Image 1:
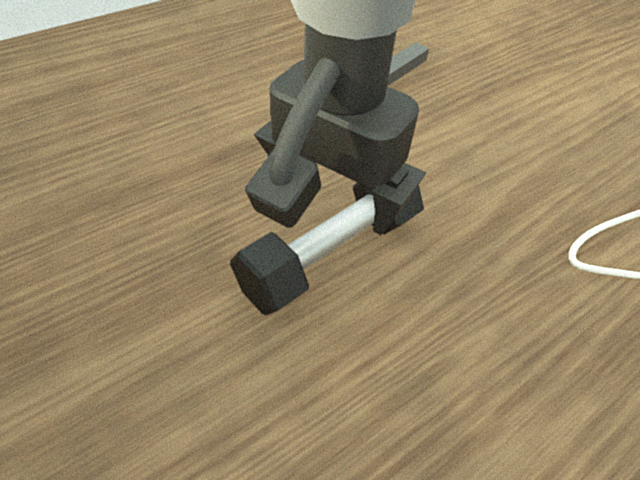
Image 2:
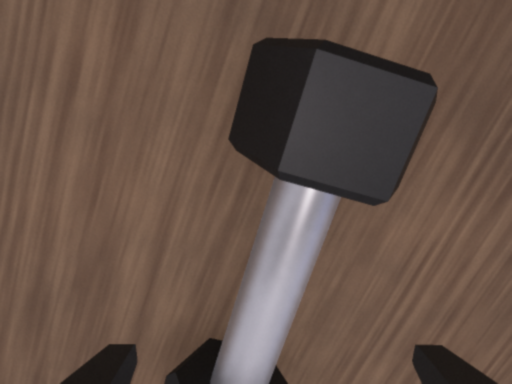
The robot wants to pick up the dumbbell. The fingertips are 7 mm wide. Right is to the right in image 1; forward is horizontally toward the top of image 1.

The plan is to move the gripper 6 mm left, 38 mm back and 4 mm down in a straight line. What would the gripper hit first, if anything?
Nothing
